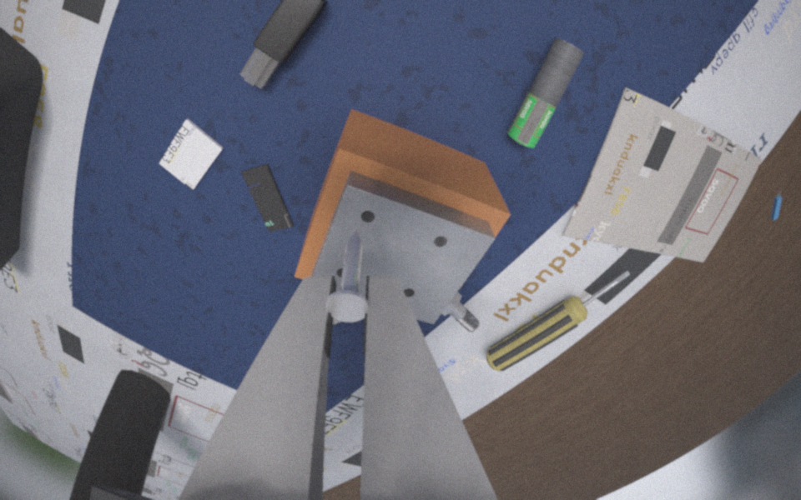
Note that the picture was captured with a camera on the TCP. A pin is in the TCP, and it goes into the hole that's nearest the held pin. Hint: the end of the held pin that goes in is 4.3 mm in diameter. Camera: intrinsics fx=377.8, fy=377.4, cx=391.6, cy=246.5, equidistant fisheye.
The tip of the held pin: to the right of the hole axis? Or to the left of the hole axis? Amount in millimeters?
Left, 3 mm

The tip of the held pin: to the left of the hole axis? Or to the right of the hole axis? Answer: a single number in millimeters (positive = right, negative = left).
-3

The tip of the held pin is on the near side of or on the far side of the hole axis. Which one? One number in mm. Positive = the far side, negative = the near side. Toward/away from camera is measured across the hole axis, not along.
-9

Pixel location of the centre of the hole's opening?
[367, 216]

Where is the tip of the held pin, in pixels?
[356, 230]

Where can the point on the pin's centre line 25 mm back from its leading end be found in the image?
[348, 296]

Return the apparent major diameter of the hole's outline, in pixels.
14 px

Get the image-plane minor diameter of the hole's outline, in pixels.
12 px

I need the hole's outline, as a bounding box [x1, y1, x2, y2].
[360, 210, 375, 222]

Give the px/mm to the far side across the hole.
2.5

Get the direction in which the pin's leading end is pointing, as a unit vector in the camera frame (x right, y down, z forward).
[0.00, -0.63, 0.78]

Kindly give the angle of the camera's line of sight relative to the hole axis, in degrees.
33°

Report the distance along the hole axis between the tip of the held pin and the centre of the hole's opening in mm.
21 mm

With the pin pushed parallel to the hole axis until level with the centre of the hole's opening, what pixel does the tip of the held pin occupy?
[361, 192]

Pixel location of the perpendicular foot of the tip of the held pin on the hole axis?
[364, 256]
